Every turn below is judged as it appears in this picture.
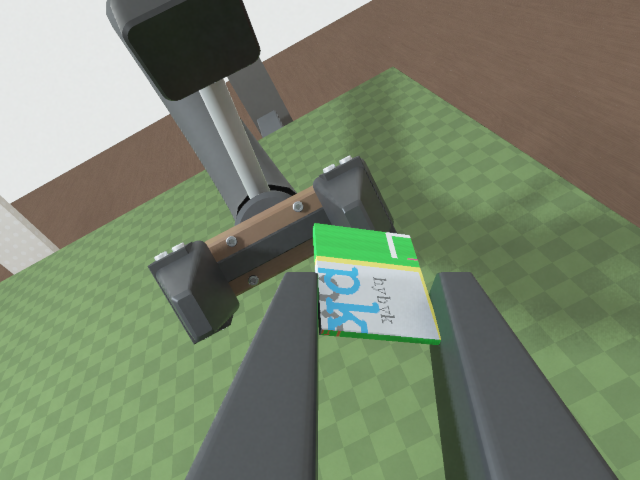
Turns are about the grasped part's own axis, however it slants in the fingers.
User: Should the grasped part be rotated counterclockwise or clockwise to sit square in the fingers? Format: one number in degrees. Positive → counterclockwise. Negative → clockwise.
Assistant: 12
